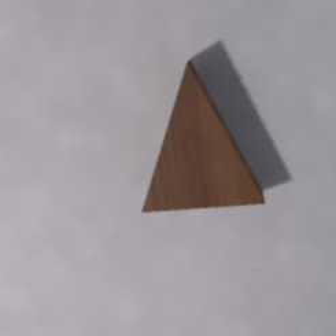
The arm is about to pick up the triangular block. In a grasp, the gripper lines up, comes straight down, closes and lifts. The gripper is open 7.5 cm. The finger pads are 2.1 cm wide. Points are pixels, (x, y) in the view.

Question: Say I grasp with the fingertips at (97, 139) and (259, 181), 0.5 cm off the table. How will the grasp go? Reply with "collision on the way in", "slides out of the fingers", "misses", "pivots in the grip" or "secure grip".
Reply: collision on the way in
